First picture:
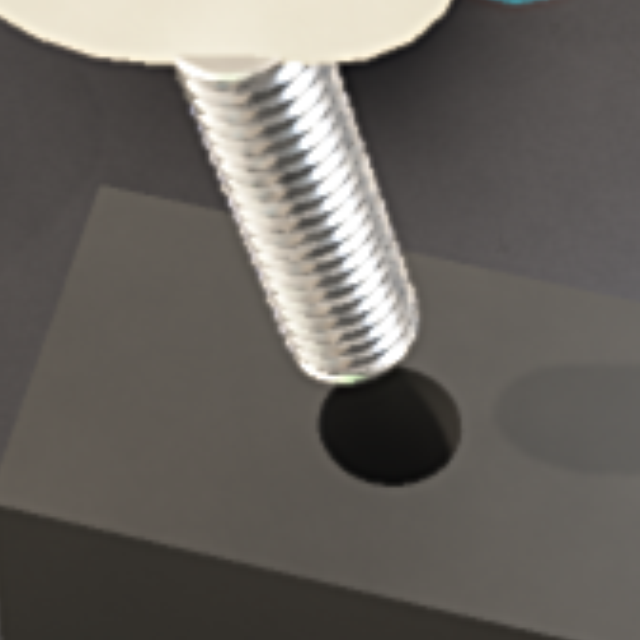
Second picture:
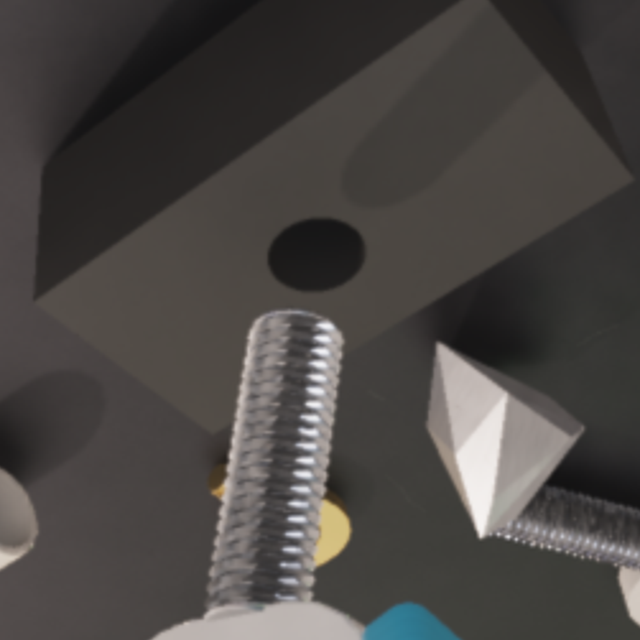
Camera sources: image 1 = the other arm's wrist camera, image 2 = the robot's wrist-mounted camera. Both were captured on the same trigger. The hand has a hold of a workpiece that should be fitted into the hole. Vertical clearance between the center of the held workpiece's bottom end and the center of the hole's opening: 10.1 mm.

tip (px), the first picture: x=355, y=332
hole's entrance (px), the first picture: x=390, y=425
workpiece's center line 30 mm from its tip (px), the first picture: x=251, y=56
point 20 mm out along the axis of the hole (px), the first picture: x=409, y=267
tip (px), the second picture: x=297, y=332
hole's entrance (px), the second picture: x=316, y=255
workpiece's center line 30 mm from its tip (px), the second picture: x=259, y=594
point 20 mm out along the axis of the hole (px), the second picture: x=336, y=387
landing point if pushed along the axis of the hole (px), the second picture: x=288, y=268
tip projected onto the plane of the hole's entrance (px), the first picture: x=347, y=408
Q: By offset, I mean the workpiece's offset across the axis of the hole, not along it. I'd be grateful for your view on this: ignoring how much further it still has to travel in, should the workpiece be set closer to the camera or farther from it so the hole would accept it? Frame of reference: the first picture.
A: closer
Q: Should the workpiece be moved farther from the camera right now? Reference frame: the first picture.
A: No
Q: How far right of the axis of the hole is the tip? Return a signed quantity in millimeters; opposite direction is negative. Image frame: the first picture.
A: -3.4
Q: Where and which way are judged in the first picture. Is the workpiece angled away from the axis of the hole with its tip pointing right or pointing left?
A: right
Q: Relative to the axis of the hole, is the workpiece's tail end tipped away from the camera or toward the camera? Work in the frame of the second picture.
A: away
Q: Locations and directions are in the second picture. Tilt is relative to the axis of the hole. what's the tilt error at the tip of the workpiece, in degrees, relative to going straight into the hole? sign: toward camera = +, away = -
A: +10°
